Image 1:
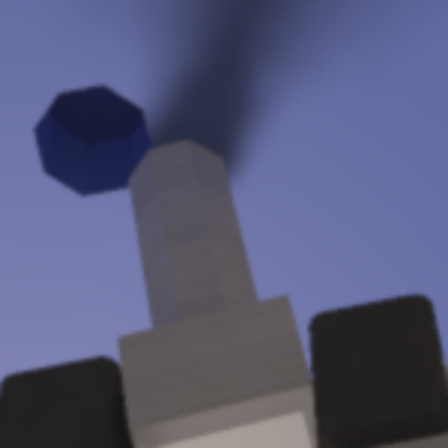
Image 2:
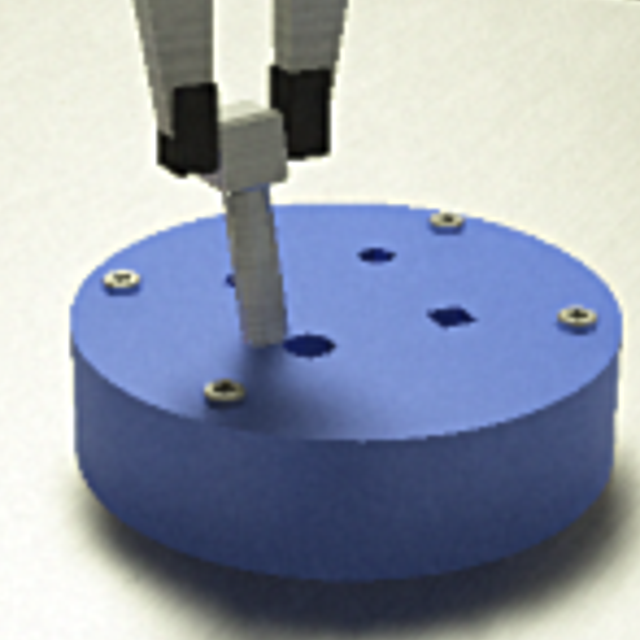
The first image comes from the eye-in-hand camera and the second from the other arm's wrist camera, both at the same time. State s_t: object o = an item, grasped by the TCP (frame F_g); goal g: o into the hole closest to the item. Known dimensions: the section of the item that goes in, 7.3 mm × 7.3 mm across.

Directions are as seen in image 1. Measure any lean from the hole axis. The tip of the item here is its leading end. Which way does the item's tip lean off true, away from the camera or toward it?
Toward
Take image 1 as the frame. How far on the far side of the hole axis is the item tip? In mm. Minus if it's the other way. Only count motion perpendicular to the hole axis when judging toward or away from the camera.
2.8
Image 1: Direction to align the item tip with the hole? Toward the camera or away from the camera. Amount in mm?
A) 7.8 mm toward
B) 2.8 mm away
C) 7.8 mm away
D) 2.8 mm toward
D
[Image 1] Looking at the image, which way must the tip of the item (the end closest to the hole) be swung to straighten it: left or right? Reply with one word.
right
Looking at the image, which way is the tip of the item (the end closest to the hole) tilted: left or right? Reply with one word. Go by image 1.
left
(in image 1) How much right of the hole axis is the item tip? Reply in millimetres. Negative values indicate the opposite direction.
6.8
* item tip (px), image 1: [179, 186]
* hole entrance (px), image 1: [93, 141]
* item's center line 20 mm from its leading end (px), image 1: [208, 325]
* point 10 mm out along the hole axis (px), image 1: [87, 189]
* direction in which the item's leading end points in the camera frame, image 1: [-0.12, -0.54, 0.83]
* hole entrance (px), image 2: [309, 345]
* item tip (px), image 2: [265, 336]
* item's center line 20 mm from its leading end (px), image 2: [250, 222]
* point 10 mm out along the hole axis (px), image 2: [309, 290]
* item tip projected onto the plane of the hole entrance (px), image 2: [265, 341]
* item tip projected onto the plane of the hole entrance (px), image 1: [179, 182]
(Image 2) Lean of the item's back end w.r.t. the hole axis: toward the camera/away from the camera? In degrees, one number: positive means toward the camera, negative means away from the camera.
-5
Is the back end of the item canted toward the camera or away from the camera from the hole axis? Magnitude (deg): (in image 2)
5° away
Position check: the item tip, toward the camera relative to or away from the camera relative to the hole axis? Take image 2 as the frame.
away
